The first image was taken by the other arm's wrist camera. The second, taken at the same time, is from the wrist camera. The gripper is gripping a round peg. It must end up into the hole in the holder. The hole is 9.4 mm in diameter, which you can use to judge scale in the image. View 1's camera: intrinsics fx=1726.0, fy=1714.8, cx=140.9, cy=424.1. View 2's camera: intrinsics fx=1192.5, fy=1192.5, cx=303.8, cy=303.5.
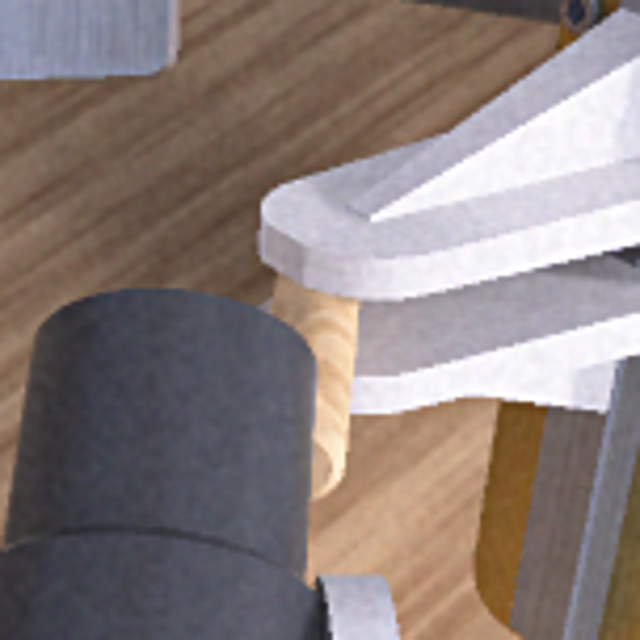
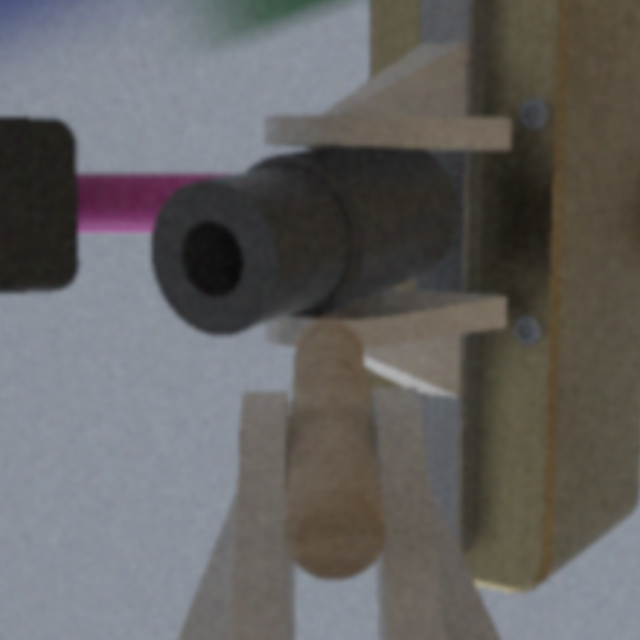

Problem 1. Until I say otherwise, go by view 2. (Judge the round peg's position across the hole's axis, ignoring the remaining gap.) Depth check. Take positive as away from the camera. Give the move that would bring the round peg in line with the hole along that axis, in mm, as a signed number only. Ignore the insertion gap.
+13
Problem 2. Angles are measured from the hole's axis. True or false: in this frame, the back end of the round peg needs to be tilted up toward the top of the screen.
True
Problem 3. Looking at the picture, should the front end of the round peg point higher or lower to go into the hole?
lower
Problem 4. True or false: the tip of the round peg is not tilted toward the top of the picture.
False
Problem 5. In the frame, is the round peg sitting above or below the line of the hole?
Below
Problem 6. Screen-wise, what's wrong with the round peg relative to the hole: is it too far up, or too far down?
It's too far down on the screen.
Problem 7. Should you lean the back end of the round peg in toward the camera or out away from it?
away
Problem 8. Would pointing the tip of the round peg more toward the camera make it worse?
No
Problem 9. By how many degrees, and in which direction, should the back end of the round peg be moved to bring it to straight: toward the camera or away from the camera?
29°, away from the camera
